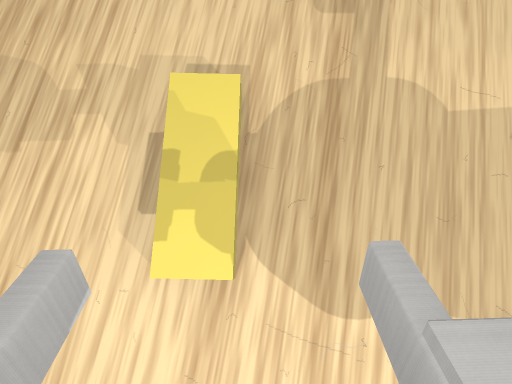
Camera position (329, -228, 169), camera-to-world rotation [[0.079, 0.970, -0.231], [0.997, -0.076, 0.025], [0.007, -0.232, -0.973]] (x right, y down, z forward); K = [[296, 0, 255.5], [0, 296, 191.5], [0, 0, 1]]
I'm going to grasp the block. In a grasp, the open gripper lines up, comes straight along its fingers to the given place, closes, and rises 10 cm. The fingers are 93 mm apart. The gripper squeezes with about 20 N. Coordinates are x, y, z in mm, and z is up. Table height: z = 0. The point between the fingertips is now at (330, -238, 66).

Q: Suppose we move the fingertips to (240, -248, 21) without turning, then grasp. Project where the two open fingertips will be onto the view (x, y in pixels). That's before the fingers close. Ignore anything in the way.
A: (121, 101) and (288, 98)

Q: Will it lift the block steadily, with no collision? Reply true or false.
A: true

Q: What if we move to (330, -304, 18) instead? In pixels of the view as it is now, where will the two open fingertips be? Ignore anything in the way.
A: (3, 278) and (194, 272)

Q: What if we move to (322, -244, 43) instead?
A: (102, 251) and (325, 245)
